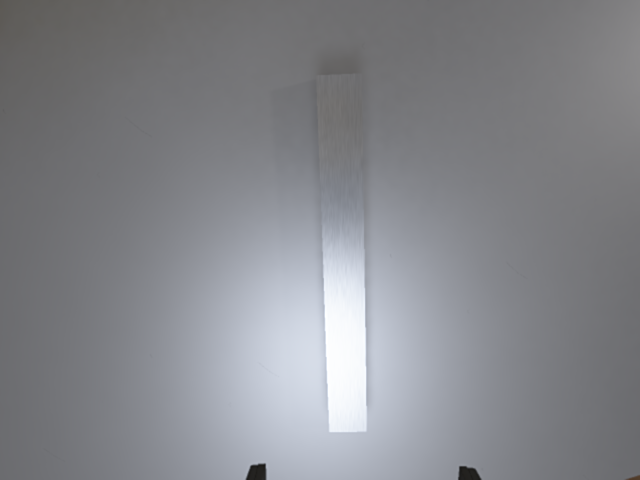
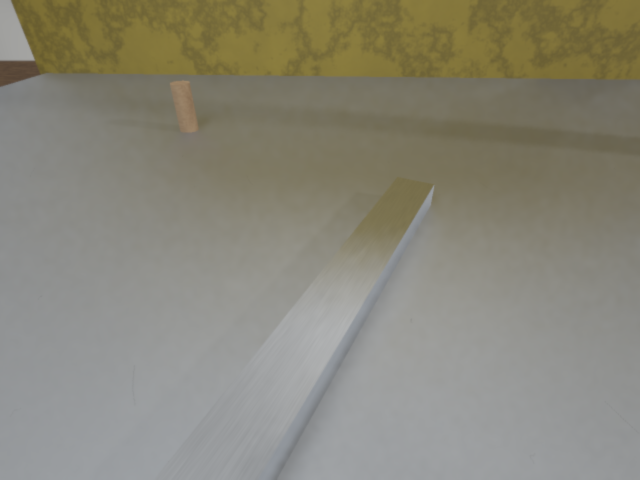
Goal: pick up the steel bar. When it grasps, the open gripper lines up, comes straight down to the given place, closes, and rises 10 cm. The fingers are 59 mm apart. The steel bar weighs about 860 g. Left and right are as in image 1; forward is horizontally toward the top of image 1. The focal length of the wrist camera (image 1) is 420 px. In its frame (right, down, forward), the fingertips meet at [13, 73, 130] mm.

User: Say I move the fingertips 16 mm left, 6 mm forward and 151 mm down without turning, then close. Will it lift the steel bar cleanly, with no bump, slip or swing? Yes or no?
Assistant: No

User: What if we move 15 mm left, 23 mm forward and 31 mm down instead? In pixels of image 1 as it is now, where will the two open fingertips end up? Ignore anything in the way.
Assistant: [235, 354] and [395, 355]
